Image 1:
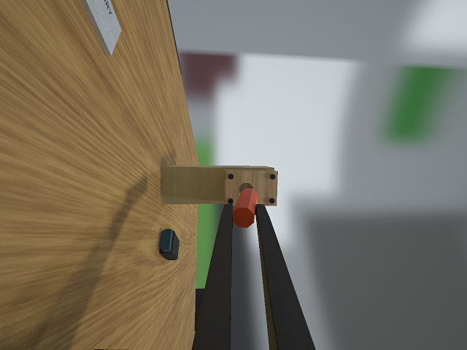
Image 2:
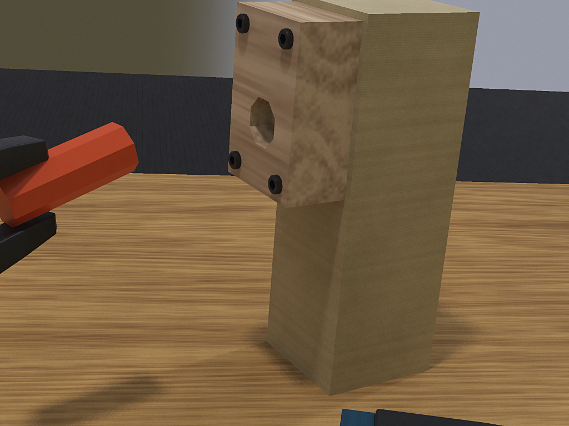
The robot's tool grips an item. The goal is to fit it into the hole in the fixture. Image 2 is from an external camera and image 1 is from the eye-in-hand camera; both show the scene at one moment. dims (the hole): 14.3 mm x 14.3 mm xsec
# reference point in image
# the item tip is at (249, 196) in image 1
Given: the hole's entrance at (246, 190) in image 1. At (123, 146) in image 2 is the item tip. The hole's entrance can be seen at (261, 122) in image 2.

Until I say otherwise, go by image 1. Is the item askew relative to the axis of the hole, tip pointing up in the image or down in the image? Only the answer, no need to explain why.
Up

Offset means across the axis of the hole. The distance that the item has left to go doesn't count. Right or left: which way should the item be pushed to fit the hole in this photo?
It should be pushed to the right.

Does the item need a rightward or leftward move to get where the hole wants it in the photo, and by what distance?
Rightward, 4.2 mm
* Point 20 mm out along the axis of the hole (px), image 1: (249, 193)
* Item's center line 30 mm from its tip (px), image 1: (244, 212)
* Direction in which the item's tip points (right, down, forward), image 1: [0.18, -0.25, 0.95]
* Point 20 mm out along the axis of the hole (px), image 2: (201, 127)
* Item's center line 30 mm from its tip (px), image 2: (26, 190)
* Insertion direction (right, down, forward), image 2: [0.85, -0.12, 0.51]
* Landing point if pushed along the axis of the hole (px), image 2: (257, 134)
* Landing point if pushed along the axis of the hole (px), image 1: (241, 187)
